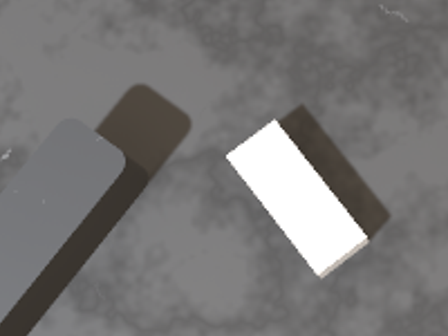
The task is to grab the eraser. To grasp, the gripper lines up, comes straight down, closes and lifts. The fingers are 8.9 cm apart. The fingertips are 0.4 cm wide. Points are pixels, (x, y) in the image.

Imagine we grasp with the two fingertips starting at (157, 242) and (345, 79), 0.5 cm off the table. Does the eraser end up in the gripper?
Yes
